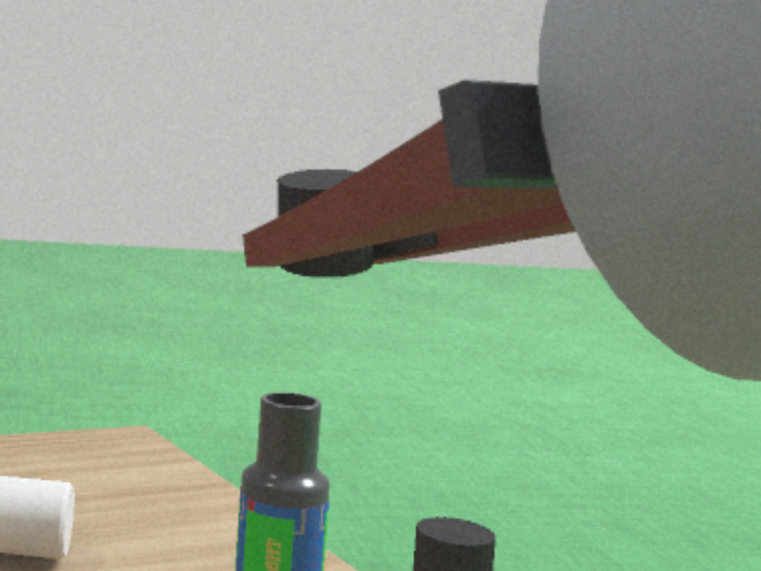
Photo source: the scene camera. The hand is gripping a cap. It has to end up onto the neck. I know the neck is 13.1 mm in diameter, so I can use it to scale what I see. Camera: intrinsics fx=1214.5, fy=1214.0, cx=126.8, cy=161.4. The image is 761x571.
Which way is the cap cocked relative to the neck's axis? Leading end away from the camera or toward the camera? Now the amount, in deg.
9 degrees away

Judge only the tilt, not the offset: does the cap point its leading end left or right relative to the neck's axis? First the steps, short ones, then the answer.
Leading end at [325, 263]
10 mm back along its center line: [325, 216]
If it were straight, that would be at [329, 215]
The difference has a component of 4.1 px left
At about 4.99 px/mm, that's 4.1 / 4.99 = 0.8 mm
Its rear end leans asin(0.8 / 10) = 5° that way, so its leading end points right
Answer: Right

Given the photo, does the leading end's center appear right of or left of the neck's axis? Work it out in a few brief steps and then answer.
Leading end at [325, 263], neck at [291, 399]
Gap along the axis ≈ 31.3 mm
Pushed straight on, it lands at [314, 414]
Its miss has a component of 24.6 px right
Scale that way ≈ 4.81 px/mm
Offset = 24.6 / 4.81 = 5.1 mm
Answer: Right

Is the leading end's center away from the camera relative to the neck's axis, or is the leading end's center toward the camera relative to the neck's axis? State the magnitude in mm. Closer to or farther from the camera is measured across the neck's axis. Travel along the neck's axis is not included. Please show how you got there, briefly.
Leading end at [325, 263], neck at [291, 399]
Gap along the axis ≈ 31.3 mm
Pushed straight on, it lands at [314, 414]
Its miss has a component of 12.2 px toward the camera
Scale that way ≈ 1.21 px/mm
Offset = 12.2 / 1.21 = 10.1 mm
Answer: 10.1 mm toward

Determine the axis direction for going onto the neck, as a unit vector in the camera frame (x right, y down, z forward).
[-0.06, 1.00, 0.07]

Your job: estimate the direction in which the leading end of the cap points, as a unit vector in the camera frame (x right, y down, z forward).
[0.05, 0.98, 0.20]
